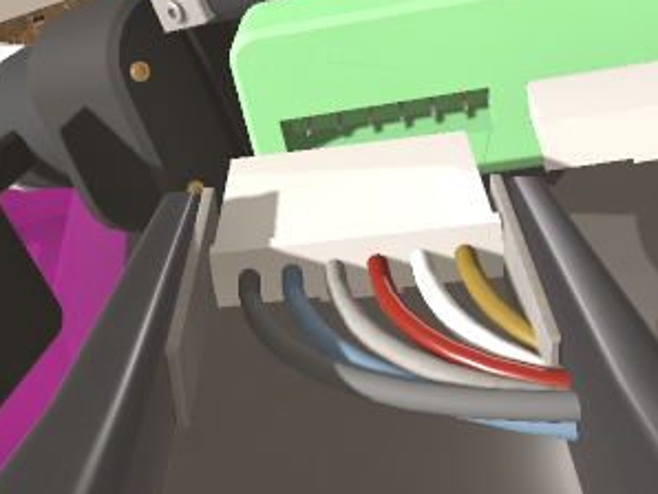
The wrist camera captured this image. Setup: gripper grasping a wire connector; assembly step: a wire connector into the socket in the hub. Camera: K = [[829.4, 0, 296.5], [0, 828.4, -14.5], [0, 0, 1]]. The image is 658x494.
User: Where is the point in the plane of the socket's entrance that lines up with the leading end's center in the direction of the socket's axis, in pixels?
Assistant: x=351, y=118

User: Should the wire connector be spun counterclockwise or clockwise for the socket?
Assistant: Counterclockwise

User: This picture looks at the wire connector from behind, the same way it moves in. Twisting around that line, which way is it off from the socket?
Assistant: Clockwise.

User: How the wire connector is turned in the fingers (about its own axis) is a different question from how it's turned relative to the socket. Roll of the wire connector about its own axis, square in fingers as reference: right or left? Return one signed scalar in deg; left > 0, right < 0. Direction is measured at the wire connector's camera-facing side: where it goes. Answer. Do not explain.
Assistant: 5

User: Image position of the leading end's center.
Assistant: x=350, y=166

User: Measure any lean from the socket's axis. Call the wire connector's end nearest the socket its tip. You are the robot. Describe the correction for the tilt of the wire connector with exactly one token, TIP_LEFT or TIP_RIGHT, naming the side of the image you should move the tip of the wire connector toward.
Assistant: TIP_RIGHT

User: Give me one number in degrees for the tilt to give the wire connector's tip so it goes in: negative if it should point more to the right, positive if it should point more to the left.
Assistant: -3°

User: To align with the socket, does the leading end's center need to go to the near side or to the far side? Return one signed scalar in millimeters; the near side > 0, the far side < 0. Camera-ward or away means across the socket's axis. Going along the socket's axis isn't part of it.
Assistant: -1.4

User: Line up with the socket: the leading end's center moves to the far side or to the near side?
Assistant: Far side

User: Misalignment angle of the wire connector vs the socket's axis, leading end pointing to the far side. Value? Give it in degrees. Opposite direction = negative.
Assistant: 0
